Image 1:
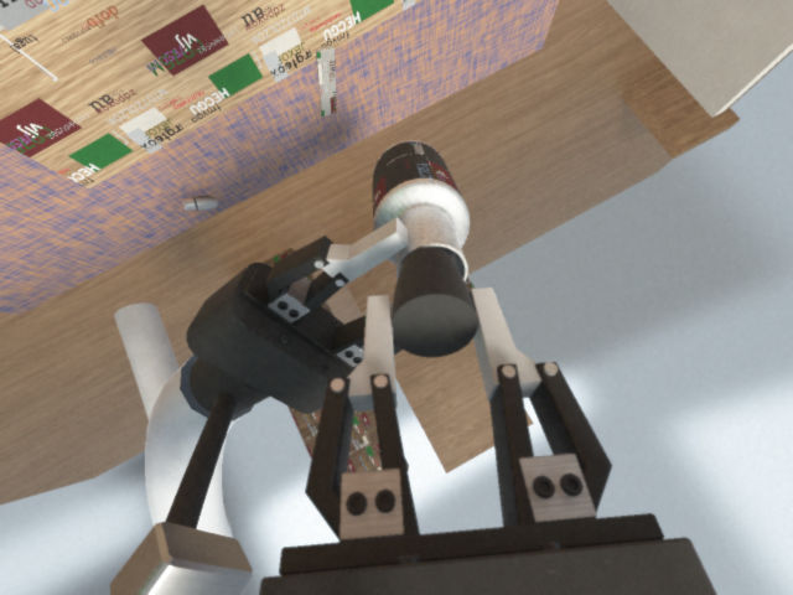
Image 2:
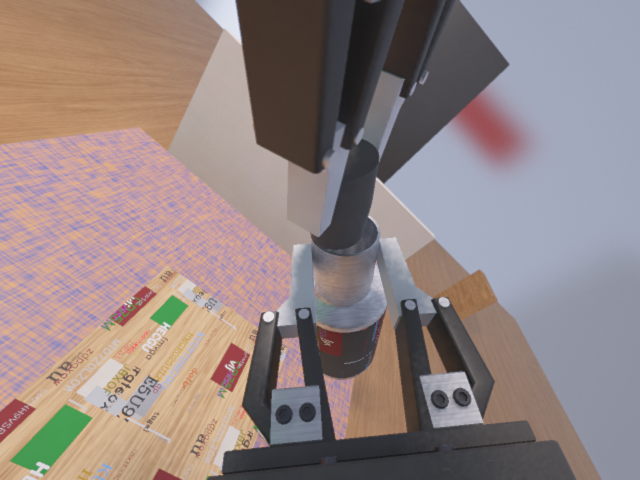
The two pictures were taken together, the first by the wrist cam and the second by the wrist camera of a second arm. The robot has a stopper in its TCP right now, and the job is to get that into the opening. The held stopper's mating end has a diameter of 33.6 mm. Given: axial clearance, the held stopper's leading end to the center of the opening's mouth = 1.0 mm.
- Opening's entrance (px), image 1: [432, 275]
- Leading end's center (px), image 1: [427, 270]
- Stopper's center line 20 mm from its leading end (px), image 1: [430, 295]
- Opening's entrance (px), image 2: [345, 230]
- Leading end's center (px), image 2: [336, 229]
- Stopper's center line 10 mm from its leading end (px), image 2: [336, 215]
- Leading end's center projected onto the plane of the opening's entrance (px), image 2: [336, 231]
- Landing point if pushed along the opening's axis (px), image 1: [427, 269]
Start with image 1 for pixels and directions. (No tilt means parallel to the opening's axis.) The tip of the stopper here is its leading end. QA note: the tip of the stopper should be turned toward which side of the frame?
Left
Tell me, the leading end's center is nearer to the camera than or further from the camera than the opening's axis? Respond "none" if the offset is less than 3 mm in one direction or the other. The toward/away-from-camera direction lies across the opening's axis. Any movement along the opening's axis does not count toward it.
Nearer
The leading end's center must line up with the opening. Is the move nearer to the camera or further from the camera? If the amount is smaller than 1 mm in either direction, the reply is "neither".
Further
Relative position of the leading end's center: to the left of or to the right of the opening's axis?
Left
